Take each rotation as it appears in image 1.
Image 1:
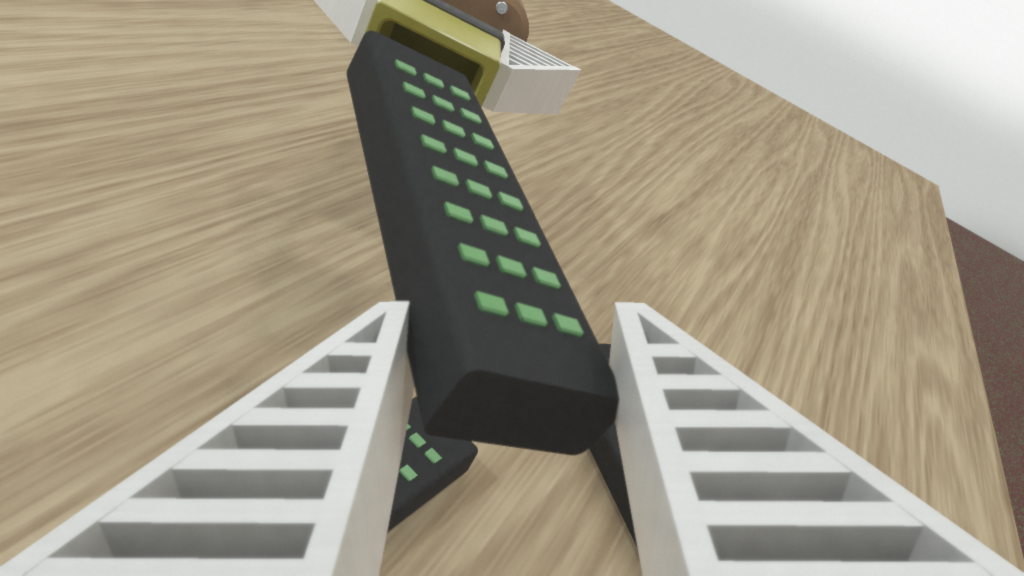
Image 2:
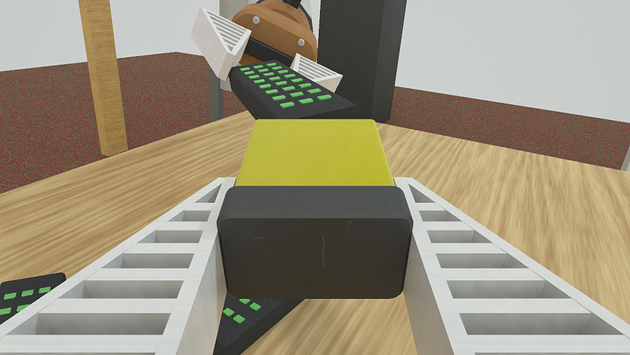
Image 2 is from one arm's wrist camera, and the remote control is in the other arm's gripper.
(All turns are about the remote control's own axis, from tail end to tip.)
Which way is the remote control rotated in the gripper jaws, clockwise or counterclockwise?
Clockwise

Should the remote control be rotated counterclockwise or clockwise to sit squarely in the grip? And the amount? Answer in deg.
33 degrees counterclockwise
